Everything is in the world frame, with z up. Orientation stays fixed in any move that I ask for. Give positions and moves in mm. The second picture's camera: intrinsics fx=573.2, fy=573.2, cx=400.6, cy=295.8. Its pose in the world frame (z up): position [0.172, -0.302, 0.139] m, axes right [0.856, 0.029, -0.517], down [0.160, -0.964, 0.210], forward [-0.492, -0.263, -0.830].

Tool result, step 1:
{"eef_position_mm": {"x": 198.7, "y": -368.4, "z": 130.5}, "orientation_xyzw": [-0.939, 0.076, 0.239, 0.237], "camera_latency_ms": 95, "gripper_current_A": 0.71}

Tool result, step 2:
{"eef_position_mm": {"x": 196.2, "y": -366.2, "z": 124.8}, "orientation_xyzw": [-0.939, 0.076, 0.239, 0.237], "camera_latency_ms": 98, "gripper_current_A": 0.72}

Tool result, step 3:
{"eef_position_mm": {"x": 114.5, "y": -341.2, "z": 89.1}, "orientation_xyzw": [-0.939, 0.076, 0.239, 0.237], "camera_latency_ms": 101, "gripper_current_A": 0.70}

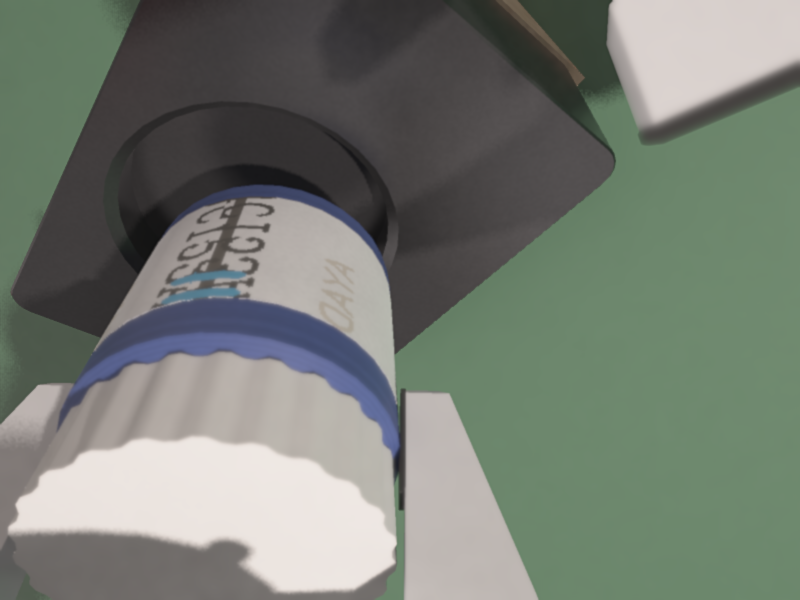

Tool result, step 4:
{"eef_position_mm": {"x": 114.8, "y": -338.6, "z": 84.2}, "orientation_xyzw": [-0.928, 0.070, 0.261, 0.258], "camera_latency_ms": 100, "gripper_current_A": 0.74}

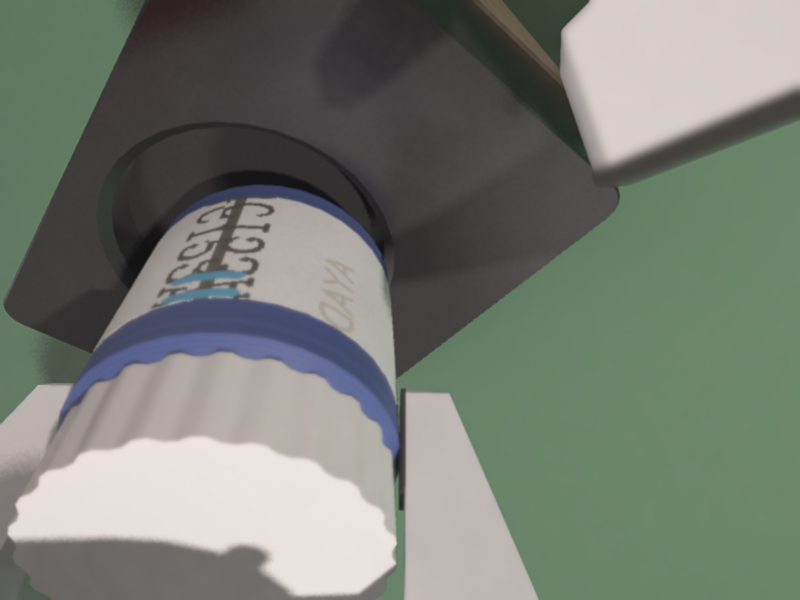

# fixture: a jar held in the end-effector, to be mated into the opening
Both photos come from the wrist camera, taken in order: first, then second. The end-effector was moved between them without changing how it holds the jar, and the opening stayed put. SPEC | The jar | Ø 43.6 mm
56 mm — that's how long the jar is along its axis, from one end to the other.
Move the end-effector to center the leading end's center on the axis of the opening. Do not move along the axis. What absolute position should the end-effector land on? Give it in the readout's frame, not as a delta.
{"x": 110.2, "y": -337.0, "z": 88.1}

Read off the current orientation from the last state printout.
[-0.928, 0.070, 0.261, 0.258]

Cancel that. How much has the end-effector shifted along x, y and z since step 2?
{"x": -81.4, "y": 27.6, "z": -40.6}

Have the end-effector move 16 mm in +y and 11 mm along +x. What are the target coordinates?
{"x": 125.8, "y": -322.6, "z": 84.2}
